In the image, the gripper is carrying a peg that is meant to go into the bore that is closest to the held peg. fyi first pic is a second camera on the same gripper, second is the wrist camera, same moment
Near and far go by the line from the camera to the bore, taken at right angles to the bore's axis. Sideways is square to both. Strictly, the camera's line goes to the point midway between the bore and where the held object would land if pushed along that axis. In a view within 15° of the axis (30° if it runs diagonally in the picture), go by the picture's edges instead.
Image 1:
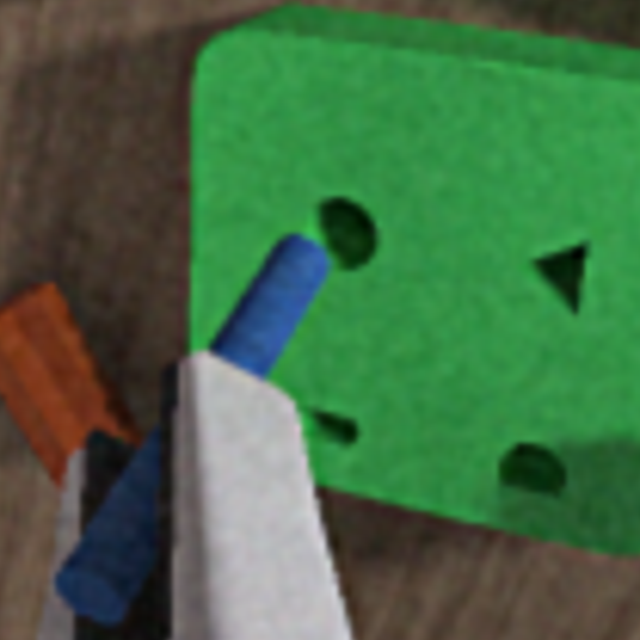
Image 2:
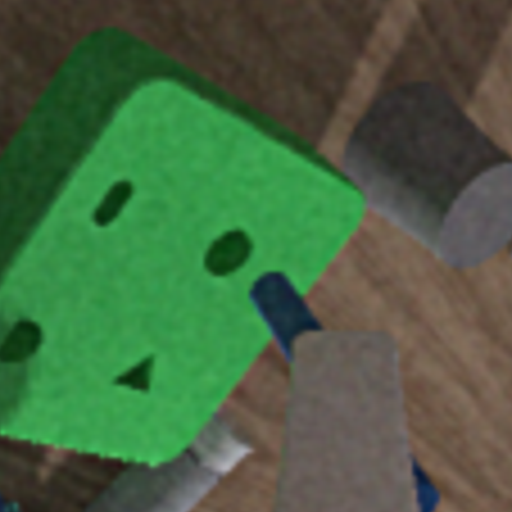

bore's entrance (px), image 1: [341, 234]
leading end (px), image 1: [300, 259]
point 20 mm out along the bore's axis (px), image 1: [278, 293]
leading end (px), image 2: [270, 290]
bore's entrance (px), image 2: [229, 253]
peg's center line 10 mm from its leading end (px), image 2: [292, 323]
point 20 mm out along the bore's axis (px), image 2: [293, 325]
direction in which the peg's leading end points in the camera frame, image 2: [-0.35, -0.48, 0.81]
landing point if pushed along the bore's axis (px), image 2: [234, 250]
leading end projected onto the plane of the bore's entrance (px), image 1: [335, 227]
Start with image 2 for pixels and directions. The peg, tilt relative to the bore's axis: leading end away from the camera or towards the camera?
away
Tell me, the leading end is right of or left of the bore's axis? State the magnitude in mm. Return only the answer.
right, 1 mm
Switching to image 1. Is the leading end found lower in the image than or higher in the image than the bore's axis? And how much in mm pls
higher, 1 mm
